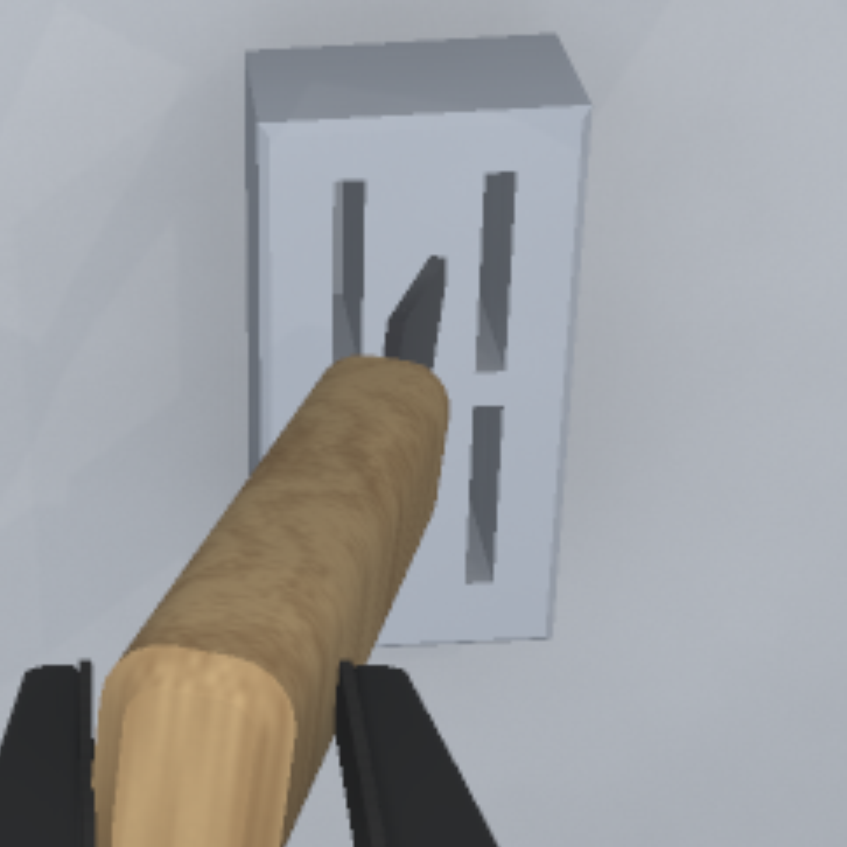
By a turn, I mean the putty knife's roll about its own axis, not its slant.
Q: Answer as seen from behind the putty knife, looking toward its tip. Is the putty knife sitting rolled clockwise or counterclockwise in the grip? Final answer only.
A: Clockwise
